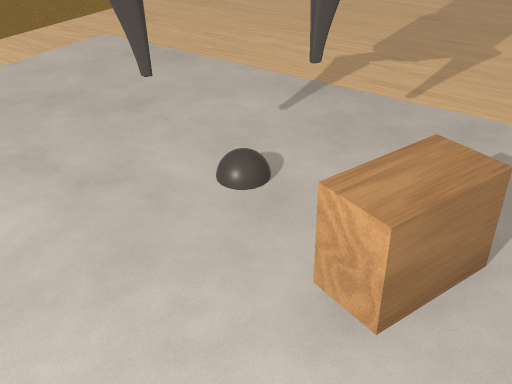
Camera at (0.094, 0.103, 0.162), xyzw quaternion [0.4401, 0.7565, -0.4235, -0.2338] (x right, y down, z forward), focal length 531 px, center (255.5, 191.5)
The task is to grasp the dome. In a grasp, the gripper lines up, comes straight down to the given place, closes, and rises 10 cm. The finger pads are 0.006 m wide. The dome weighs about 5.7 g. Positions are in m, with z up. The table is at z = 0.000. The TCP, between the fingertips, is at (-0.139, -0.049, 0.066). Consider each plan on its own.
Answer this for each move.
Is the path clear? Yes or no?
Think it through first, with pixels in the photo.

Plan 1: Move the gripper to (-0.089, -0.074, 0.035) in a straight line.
Path of the gripper's tip: (233, 68) to (144, 146)
Height above the table: 0.066 m to 0.035 m
Nothing is in the way.
Answer: Yes

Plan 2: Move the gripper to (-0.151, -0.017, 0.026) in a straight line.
Path of the gripper's tip: (233, 68) to (294, 139)
Height above the table: 0.066 m to 0.026 m
Nothing is in the way.
Answer: Yes

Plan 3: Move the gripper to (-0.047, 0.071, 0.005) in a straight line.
Path of the gripper's tip: (233, 68) to (378, 347)
Height above the table: 0.066 m to 0.005 m
After 0.085 m, a finger hits the wooden block at (409, 146).
Answer: No

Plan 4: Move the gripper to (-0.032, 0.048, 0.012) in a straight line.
Path of the gripper's tip: (233, 68) to (307, 339)
Height above the table: 0.066 m to 0.012 m
After 0.089 m, a finger hits the wooden block at (385, 155).
Answer: No

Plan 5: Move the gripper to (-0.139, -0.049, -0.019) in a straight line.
Path of the gripper's tip: (233, 68) to (238, 200)
Height above the table: 0.066 m to -0.019 m
After 0.067 m, a finger hits the table at (164, 181).
Answer: No
